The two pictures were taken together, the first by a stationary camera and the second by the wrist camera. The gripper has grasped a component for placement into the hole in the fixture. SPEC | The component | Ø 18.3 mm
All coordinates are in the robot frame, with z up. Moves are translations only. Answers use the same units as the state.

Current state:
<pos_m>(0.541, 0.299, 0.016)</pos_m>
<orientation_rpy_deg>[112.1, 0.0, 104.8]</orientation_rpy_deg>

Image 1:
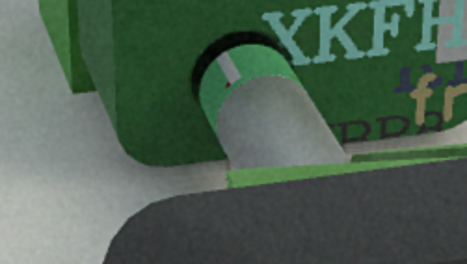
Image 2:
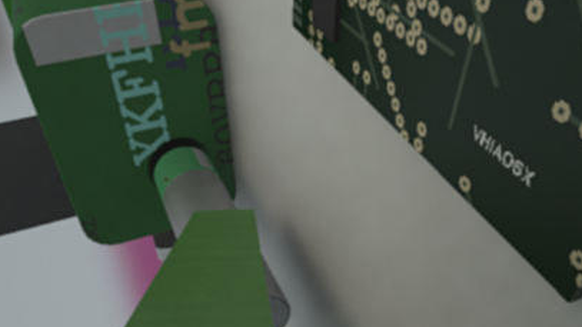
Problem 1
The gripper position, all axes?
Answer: (0.541, 0.299, 0.016)

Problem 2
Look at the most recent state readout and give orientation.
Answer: [112.1, 0.0, 104.8]
